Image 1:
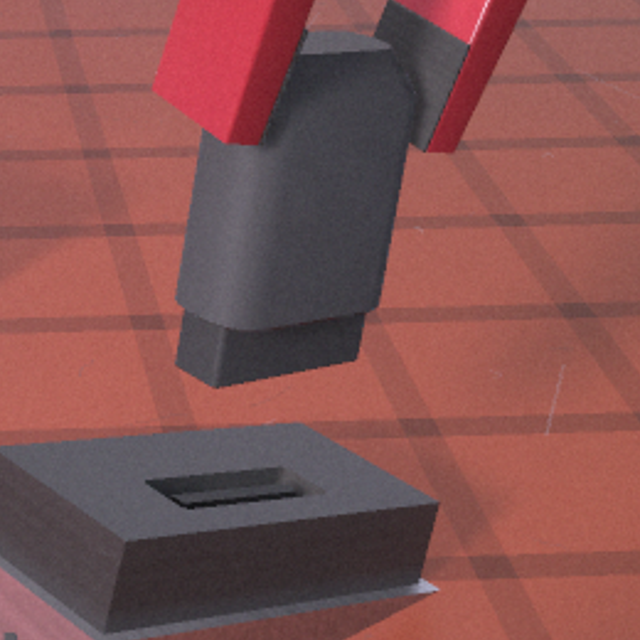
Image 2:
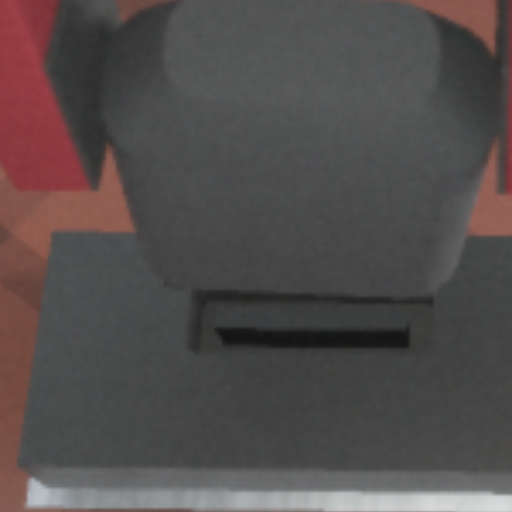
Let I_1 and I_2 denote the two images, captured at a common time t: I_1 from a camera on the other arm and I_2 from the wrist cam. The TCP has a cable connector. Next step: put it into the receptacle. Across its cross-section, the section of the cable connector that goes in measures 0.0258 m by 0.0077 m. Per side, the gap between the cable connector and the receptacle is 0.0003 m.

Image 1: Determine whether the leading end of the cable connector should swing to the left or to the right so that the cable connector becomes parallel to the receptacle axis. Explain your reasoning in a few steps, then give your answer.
Leading end at [267, 363]
30 mm back along its center line: [307, 134]
If it were straight, that would be at [324, 133]
The difference has a component of 16.5 px to the left
At about 8.3 px/mm, that's 16.5 / 8.3 = 2.0 mm
Its rear end leans asin(2.0 / 30) = 4° that way, so its leading end points to the right
Answer: Left

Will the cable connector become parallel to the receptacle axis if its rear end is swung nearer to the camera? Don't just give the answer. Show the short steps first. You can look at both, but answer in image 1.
If it were straight, the cable connector would be seen about 73° from end-on
It's seen about 69° from end-on
Its rear end leans 73 - 69 = 4° nearer to the camera, so its leading end points further from the camera
Answer: No
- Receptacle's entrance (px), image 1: [237, 487]
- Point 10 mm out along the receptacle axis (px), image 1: [255, 413]
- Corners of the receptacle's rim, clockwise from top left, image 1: [140, 480], [284, 466], [329, 493], [185, 509]
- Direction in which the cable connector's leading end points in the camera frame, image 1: [-0.13, 0.97, 0.20]
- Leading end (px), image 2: [301, 255]
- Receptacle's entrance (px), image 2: [310, 316]
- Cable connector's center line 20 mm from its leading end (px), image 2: [302, 173]
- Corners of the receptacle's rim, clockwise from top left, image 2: [191, 278], [434, 281], [432, 355], [184, 352]
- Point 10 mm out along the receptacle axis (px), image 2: [300, 286]
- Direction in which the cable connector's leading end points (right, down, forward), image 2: [-0.10, 0.44, 0.89]
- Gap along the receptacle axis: 17.0 mm
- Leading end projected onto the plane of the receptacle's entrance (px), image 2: [318, 310]
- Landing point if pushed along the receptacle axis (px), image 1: [236, 489]

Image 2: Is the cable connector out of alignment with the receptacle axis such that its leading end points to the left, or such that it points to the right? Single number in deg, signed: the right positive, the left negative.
-6
